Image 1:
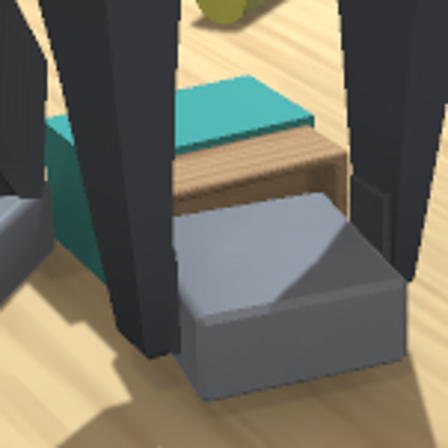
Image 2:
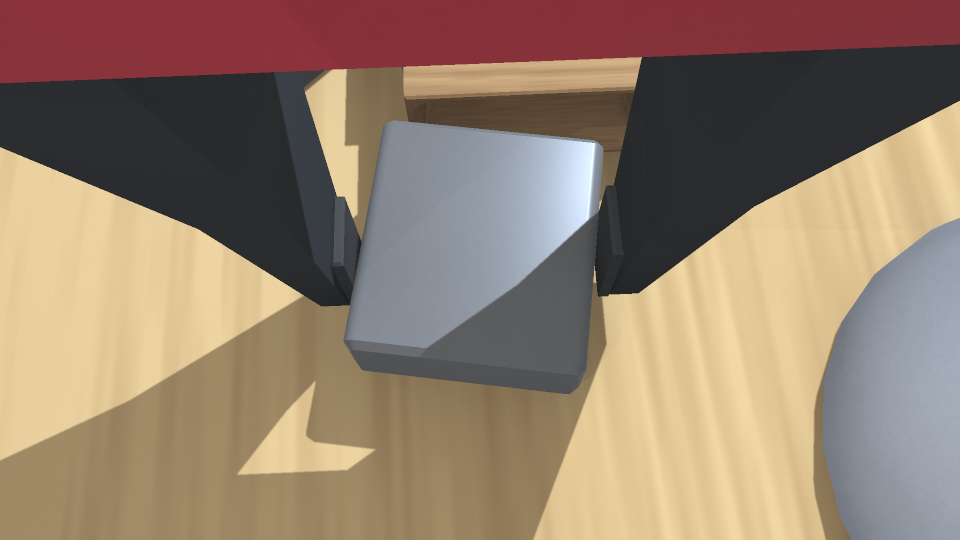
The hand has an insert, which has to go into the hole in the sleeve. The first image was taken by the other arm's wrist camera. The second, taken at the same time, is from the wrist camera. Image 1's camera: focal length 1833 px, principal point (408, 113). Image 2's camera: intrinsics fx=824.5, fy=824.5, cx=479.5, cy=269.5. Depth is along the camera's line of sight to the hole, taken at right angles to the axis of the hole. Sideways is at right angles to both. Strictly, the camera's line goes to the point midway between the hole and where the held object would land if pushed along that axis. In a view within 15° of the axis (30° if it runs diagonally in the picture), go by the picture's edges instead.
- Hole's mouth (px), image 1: (251, 228)
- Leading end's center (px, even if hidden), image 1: (230, 244)
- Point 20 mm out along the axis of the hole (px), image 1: (305, 269)
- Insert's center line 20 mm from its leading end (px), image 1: (267, 291)
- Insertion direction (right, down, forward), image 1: [-0.54, -0.31, 0.78]
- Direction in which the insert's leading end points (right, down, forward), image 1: [-0.40, -0.34, 0.85]
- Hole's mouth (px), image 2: (530, 126)
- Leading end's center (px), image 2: (493, 149)
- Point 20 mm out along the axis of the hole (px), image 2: (538, 232)
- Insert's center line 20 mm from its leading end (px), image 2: (479, 257)
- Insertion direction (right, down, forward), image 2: [-0.04, -0.93, 0.36]
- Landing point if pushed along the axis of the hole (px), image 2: (492, 127)
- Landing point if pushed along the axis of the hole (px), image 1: (218, 235)

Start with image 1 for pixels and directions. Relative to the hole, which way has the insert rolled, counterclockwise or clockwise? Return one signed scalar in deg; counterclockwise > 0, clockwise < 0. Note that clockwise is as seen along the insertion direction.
0

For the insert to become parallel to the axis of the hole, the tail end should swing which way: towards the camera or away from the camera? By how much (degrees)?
6° away

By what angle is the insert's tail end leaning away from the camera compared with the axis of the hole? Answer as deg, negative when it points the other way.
-6

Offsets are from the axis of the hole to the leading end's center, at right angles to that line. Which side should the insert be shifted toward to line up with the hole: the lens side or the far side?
the far side

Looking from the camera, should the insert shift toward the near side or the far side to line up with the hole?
Far side

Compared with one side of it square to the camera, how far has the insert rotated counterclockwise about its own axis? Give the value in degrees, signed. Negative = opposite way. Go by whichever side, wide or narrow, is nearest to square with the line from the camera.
-32
